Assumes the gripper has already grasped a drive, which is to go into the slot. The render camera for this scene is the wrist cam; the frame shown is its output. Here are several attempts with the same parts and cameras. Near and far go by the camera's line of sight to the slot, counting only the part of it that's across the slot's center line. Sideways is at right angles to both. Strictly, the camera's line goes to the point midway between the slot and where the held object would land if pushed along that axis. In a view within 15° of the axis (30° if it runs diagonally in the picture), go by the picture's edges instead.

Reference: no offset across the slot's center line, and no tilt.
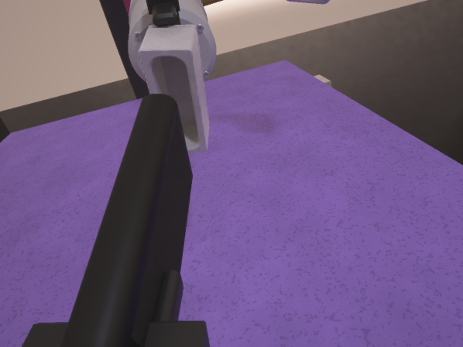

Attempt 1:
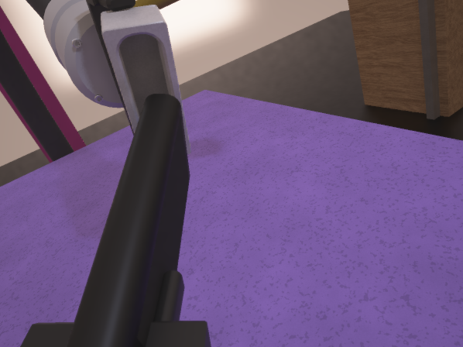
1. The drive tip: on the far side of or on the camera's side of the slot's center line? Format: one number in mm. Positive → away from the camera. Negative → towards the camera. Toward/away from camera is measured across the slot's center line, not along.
20.1

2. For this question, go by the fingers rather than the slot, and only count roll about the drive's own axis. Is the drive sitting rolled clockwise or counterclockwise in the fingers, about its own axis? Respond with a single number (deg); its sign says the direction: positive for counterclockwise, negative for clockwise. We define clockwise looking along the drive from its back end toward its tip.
-4

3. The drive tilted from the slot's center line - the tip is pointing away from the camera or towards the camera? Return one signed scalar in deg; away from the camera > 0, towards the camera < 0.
-6

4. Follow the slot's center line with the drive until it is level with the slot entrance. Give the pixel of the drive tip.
(167, 135)

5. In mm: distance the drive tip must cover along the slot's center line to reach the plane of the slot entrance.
6.8 mm

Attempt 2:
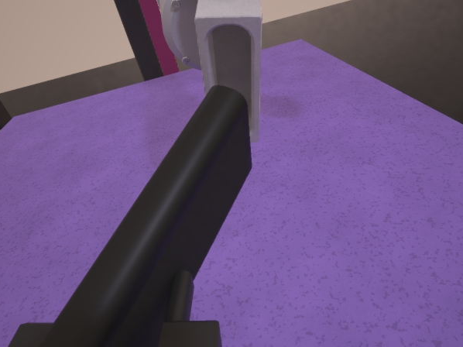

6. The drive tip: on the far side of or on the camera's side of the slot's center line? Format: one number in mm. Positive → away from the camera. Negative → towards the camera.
8.8

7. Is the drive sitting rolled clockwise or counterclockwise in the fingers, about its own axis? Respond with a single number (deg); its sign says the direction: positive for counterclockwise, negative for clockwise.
2

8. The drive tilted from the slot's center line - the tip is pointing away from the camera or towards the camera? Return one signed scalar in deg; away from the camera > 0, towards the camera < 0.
-12

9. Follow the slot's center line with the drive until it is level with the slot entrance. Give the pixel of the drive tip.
(235, 106)

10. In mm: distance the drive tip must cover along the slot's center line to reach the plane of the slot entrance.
18.1 mm

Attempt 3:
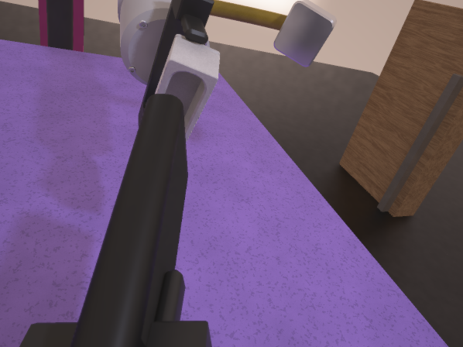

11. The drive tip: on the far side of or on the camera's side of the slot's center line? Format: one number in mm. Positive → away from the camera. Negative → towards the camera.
-6.1

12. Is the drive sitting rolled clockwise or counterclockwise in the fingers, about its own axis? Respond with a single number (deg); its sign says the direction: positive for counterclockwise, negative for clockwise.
-6

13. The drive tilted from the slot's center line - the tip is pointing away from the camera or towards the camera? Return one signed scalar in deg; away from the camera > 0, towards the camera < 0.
0

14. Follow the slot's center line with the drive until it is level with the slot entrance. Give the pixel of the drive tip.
(176, 111)

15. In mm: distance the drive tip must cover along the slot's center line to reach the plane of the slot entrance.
25.1 mm

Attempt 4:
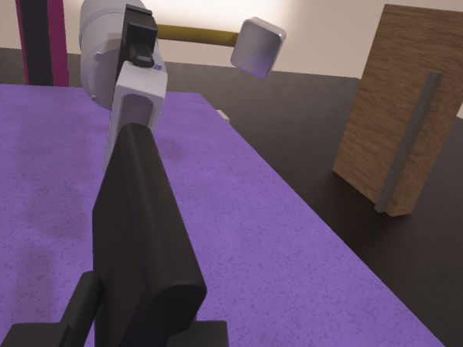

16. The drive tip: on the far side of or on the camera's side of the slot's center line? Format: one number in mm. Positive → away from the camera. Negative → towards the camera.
-4.3

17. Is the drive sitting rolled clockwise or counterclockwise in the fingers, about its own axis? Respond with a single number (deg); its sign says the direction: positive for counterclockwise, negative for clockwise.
-29

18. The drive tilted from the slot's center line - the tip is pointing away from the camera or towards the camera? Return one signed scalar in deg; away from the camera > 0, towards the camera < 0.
17

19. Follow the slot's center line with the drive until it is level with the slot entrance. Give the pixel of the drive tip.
(131, 133)

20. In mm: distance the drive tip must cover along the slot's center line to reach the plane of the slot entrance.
33.8 mm
